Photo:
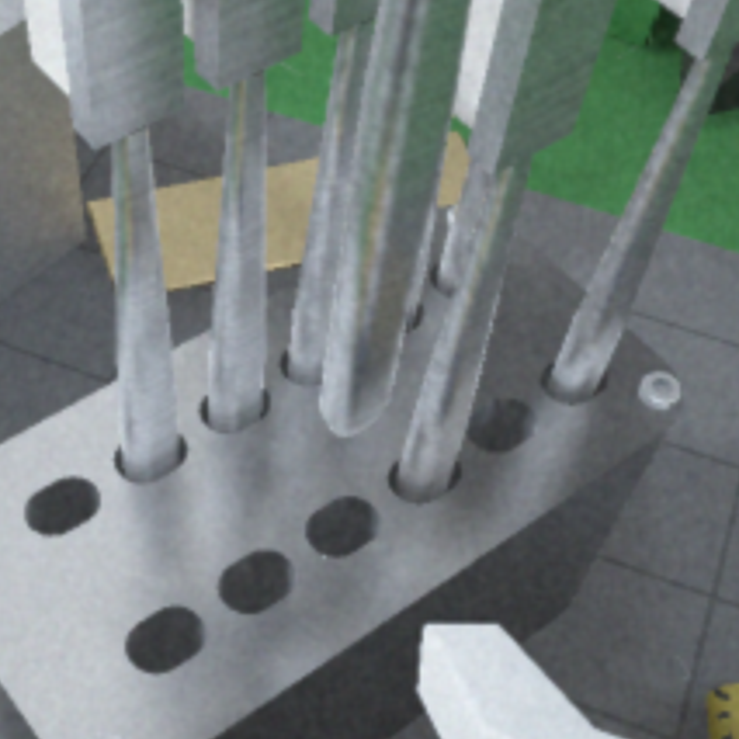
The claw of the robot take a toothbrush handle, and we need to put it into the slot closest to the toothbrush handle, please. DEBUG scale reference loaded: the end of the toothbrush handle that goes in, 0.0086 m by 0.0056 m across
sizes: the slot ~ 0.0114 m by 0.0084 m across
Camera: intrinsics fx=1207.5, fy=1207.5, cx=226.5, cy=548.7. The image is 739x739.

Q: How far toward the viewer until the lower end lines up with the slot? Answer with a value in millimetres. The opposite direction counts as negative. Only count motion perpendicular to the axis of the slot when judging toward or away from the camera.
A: -3.6

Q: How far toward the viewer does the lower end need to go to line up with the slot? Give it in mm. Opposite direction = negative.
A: -3.6

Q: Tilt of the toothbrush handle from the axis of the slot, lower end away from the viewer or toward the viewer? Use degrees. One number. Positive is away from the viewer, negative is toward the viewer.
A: 0

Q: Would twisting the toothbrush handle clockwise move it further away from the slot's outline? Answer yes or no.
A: Yes

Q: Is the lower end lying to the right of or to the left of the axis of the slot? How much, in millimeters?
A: Left, 1.5 mm

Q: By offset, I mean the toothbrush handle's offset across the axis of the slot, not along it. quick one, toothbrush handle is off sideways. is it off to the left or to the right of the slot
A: to the left
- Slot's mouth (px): (343,526)
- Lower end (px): (350,422)
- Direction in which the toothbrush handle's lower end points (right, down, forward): [-0.02, 0.50, 0.87]
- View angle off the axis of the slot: 32°
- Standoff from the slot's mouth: 29.2 mm
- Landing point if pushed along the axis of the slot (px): (328,545)
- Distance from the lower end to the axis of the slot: 3.9 mm
